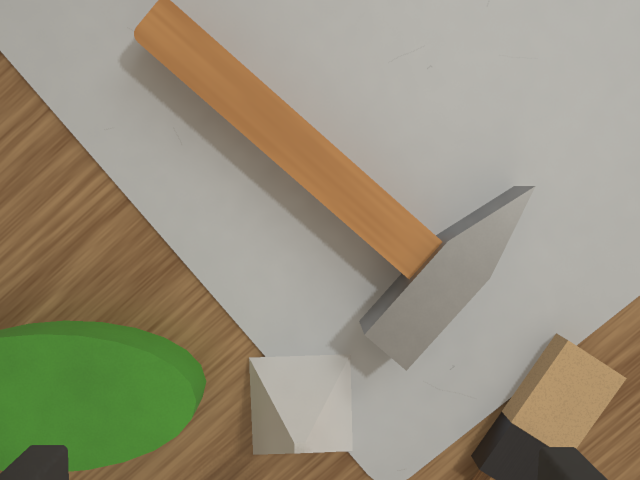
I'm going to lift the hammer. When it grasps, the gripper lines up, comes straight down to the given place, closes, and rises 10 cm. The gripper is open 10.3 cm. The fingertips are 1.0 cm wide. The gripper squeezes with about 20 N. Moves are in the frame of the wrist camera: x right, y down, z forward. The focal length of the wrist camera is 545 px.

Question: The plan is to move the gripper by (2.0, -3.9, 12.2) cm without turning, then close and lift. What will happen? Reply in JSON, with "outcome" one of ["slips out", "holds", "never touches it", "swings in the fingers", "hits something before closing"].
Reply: {"outcome": "hits something before closing"}

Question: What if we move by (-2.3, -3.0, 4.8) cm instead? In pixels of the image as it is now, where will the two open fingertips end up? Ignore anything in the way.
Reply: (66, 307) and (400, 310)
